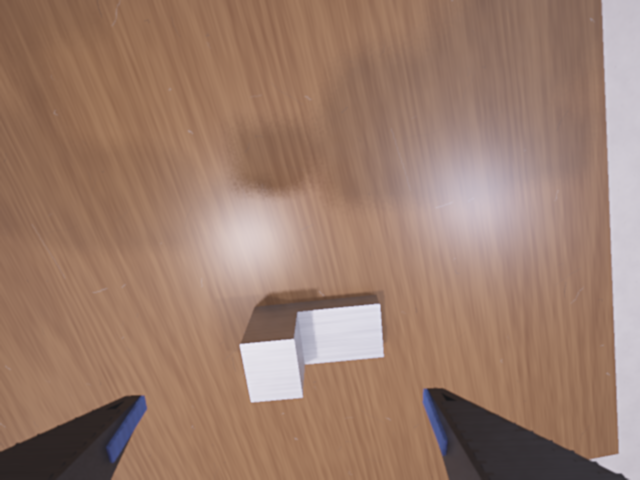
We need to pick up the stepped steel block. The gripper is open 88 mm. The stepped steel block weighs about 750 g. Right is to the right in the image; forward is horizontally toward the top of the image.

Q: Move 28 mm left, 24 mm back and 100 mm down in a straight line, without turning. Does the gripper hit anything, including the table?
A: No.
